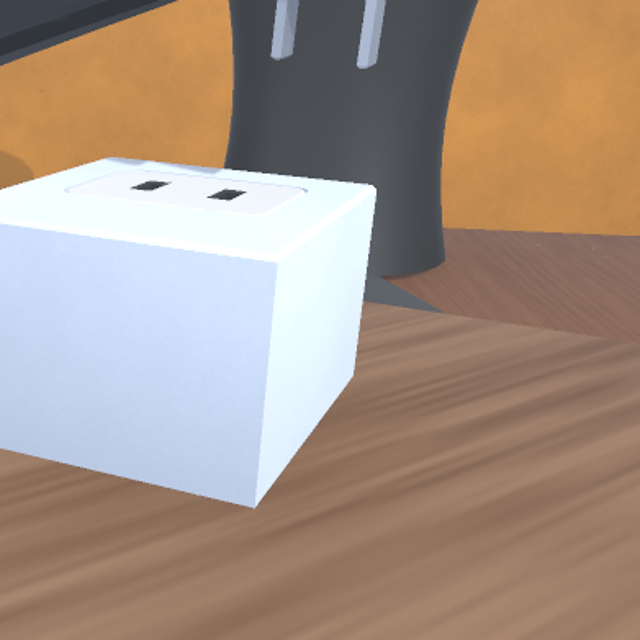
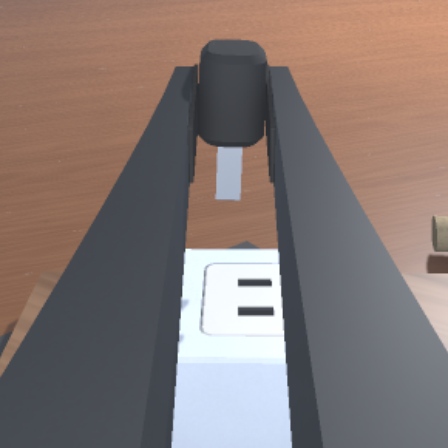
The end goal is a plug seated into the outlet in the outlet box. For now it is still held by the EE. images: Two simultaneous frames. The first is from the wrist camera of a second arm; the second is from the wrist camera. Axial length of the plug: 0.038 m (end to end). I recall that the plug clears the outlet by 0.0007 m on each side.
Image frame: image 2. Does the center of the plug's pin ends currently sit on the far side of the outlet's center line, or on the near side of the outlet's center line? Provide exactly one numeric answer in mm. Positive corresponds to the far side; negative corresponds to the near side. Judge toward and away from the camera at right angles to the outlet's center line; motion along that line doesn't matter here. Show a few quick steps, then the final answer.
Image 2: lower end at (228, 190), outlet at (255, 296)
Image 1: lower end at (323, 62), outlet at (188, 190)
Let g be the gap along the axis, d the offset away from image 2's camera, and s the offset to the right in image 2
s ≈ -7.0 mm
In image 2 it looks 25.6 mm out along the axis: 0.86 g + 0.5 d + 0.01 s = 25.6
In image 1 it looks 18.7 mm across the axis (right is positive): 0.93 d - 0.36 s = 18.7
Solving: g = 19.7 mm, d = 17.4 mm
Final answer: 17.4
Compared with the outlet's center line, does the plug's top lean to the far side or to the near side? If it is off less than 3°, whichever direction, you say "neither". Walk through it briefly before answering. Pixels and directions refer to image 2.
If it were straight, the plug would be seen about 67° from end-on
It's seen about 69° from end-on
Its top leans 69 - 67 = 2° to the far side, so its lower end points to the near side
Final answer: neither
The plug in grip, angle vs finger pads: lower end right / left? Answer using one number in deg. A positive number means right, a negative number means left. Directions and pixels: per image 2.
-2
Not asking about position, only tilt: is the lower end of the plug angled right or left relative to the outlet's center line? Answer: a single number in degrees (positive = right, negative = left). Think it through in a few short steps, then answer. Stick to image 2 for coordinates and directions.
Lower end at (228, 190)
30 mm back along its center line: (232, 78)
If it were straight, that would be at (228, 79)
The difference has a component of 4.2 px right
At about 3.83 px/mm, that's 4.2 / 3.83 = 1.1 mm
Its top leans asin(1.1 / 30) = 2° that way, so its lower end points left
Final answer: -2
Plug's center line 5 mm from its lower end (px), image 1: (328, 26)
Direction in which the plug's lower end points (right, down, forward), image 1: [-0.06, 0.91, 0.41]
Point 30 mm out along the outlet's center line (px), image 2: (256, 178)
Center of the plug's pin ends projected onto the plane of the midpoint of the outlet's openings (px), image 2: (227, 260)
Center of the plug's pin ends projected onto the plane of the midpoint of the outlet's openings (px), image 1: (309, 195)
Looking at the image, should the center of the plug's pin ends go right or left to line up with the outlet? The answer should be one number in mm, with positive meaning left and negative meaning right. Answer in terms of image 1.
18.6
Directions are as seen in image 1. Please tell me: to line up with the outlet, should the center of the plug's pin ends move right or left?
Left
